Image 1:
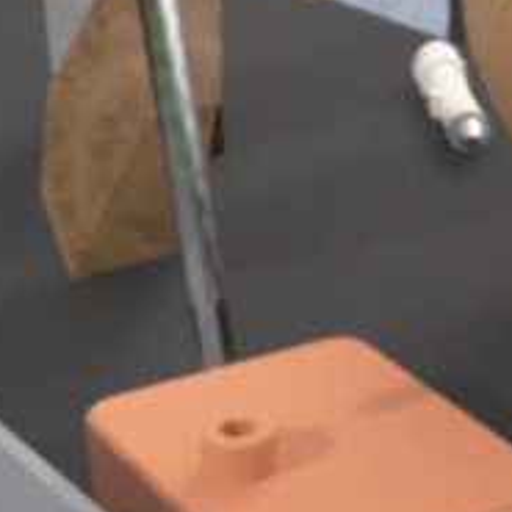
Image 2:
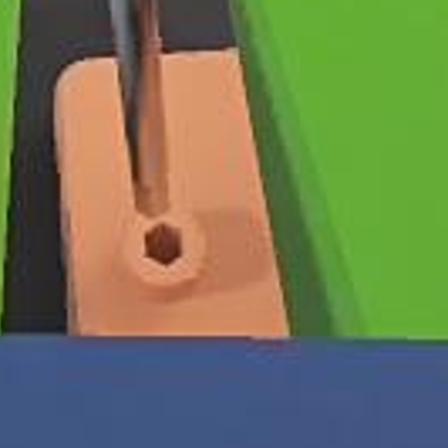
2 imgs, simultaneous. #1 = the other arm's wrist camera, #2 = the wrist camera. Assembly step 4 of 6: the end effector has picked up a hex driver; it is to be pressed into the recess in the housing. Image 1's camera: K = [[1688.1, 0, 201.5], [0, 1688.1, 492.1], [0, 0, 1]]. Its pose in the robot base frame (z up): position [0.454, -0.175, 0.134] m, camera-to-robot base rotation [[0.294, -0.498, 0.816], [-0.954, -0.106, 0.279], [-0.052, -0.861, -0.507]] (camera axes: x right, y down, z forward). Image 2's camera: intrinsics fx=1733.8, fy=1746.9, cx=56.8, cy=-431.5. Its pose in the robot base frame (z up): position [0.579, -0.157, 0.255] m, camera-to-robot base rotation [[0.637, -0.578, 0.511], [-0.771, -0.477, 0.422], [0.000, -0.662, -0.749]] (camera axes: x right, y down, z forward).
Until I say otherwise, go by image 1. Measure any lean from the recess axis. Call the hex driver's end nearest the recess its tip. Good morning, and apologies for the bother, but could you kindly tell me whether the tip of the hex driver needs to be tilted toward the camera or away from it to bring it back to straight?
Away
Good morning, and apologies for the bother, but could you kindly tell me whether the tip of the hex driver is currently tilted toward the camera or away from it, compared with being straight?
Toward
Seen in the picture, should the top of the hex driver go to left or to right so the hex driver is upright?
right
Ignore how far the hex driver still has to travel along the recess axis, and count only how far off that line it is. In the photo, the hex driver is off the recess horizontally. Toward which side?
The left side
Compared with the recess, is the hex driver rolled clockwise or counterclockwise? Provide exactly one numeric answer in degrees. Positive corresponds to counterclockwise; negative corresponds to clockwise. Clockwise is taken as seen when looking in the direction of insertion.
-6
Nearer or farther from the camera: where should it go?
nearer
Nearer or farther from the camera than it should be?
farther
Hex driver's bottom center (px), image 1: (218, 362)
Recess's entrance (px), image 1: (238, 426)
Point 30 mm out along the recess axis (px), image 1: (229, 227)
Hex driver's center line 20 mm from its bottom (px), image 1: (195, 227)
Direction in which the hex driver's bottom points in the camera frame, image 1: [0.16, 0.87, 0.48]
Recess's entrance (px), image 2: (164, 243)
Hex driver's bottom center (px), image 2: (153, 202)
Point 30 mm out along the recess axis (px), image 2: (176, 150)
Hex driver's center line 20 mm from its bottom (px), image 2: (145, 127)
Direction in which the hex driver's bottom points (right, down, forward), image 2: [0.09, 0.71, 0.70]
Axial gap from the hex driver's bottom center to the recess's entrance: 9.8 mm
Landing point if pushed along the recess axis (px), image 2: (150, 230)
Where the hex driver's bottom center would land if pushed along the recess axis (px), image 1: (221, 424)
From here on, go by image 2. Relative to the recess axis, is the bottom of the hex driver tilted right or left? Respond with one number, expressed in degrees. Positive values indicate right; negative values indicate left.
5
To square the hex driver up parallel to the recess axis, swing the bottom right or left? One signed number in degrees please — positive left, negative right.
5
